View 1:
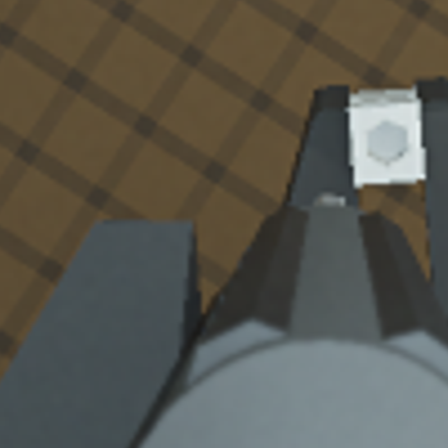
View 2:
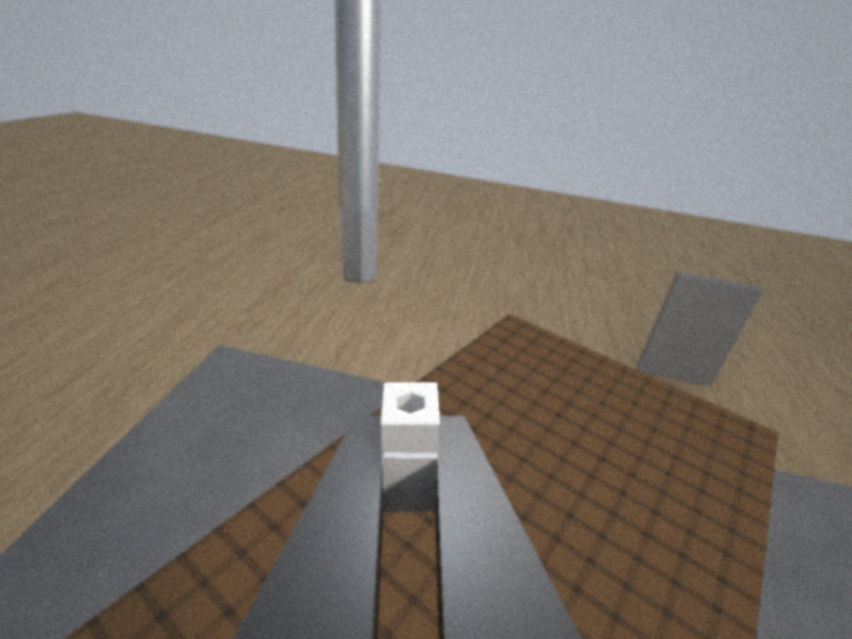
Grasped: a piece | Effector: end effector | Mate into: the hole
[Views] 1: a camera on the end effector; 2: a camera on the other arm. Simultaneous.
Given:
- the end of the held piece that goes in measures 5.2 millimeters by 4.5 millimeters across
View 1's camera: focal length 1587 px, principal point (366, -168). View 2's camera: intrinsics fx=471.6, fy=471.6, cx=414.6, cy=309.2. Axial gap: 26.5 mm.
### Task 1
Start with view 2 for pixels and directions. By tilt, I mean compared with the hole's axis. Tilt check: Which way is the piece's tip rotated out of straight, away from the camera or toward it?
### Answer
The tip is rotated 4° toward the camera.

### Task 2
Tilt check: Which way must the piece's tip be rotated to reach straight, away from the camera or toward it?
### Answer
The tip must be rotated 4° away from the camera.

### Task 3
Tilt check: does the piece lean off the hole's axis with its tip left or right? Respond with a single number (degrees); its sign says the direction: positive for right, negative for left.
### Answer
-2

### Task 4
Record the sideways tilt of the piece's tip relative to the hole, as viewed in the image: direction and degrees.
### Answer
Left, 2°

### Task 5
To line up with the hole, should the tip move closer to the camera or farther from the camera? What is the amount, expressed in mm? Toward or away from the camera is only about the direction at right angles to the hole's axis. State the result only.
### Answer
4 mm farther

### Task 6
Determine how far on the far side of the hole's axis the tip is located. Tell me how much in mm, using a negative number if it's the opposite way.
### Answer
-4

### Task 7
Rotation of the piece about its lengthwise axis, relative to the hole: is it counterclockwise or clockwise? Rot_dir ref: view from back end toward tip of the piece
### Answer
counterclockwise

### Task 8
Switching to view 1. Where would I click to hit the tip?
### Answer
(328, 214)

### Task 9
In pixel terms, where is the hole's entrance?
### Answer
(386, 143)

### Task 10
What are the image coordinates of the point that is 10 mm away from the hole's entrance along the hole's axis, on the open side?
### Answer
(386, 152)

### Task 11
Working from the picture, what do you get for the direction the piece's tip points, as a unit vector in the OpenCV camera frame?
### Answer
[-0.02, 0.16, 0.99]

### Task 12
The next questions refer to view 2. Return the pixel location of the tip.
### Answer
(358, 277)

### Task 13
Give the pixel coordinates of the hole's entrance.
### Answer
(410, 400)

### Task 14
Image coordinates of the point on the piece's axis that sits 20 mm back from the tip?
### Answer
(358, 125)

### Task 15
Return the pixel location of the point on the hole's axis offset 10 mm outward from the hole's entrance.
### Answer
(410, 354)

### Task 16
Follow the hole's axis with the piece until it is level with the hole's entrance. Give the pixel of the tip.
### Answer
(365, 419)

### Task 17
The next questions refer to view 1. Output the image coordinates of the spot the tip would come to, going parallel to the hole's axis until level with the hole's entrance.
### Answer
(335, 182)
